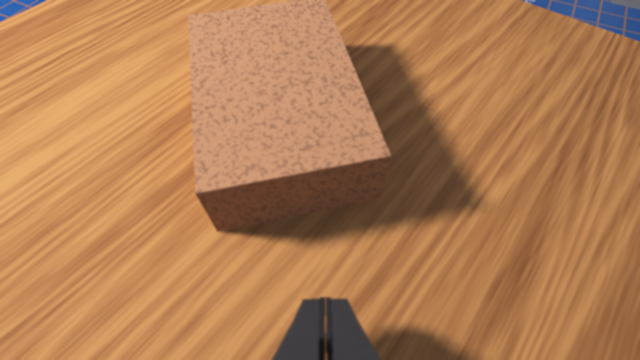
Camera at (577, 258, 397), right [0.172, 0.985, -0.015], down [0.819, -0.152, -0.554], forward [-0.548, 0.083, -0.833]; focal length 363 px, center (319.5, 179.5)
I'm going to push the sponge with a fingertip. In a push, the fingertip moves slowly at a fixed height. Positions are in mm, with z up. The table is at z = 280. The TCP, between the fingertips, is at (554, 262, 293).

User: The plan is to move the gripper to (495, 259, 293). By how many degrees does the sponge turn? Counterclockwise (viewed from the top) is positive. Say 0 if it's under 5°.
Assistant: 0

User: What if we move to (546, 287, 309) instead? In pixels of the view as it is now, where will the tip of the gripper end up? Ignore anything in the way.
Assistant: (415, 253)
